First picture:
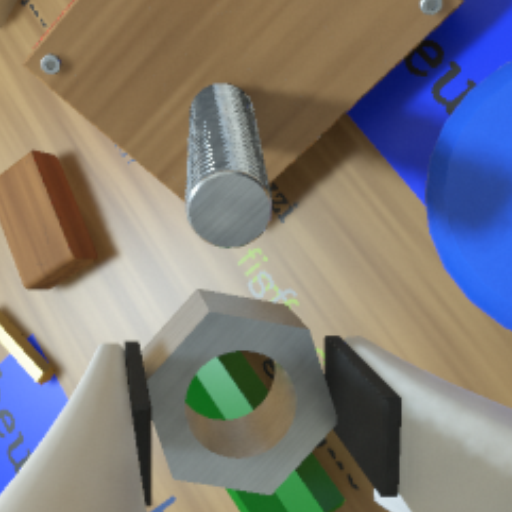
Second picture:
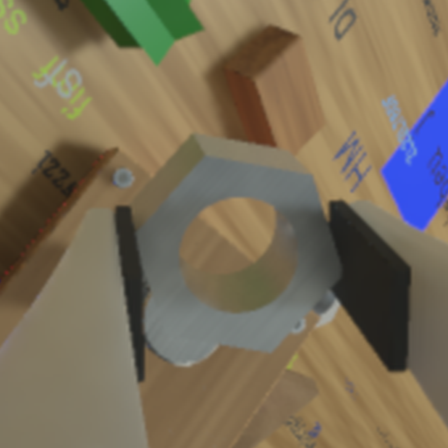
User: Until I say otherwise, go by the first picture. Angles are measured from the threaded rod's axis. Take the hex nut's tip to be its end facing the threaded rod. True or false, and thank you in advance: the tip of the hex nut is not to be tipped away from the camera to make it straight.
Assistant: True
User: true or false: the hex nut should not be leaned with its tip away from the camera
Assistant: true
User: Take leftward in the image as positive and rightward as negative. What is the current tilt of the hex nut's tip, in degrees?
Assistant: 8.7°
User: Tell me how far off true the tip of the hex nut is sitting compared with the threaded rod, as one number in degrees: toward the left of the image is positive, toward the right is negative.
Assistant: 8.7°
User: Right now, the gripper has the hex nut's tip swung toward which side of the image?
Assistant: Left
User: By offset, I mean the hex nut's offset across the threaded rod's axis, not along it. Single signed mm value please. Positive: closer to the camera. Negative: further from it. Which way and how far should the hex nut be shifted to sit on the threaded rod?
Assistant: 17
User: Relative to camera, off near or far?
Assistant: Far
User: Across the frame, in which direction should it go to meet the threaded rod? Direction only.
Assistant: right
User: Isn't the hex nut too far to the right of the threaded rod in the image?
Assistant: No
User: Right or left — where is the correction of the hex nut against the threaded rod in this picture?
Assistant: Right
